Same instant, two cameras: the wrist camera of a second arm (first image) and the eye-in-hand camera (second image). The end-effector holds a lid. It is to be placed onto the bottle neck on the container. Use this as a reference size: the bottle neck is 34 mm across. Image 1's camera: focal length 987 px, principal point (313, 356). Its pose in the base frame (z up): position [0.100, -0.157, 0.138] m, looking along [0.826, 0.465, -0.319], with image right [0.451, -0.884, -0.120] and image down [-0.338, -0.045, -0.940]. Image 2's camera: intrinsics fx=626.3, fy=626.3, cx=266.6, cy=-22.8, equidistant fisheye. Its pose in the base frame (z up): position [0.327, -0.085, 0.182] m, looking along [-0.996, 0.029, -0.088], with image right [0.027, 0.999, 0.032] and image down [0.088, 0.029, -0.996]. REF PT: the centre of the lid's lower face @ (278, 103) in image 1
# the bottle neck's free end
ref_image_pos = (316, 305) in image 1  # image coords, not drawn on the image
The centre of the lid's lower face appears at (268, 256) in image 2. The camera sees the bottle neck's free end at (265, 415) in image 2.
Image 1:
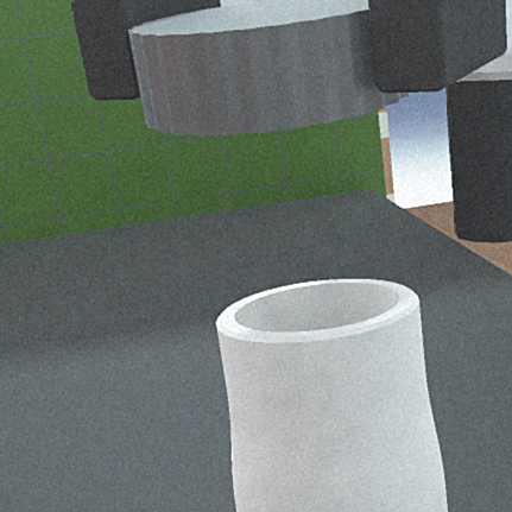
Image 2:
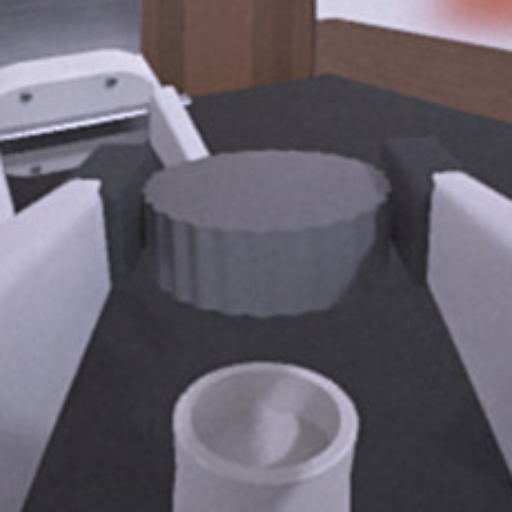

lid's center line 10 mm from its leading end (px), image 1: (269, 35)
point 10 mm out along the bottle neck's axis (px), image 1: (309, 247)
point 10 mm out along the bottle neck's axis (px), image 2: (267, 378)
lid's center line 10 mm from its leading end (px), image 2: (267, 202)
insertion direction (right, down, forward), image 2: [-0.03, 1.00, 0.09]
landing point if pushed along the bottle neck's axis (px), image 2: (262, 398)
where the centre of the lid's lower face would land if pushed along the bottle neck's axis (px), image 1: (305, 314)
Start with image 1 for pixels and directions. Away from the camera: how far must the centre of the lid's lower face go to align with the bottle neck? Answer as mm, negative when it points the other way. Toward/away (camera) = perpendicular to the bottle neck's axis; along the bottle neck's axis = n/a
4.6
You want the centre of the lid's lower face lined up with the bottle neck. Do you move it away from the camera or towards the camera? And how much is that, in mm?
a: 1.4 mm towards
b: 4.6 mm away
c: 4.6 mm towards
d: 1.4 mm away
b
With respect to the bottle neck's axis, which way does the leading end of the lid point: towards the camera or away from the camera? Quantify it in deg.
away, 6°
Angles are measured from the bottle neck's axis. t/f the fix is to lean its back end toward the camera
false
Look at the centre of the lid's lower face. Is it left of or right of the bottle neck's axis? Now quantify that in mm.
left, 2.0 mm
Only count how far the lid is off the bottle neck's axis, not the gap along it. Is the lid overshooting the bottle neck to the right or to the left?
left
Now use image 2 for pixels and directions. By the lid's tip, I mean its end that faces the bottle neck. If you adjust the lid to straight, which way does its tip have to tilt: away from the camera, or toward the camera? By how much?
Away from the camera, 5 degrees
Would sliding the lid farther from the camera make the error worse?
Yes
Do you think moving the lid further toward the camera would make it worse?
No
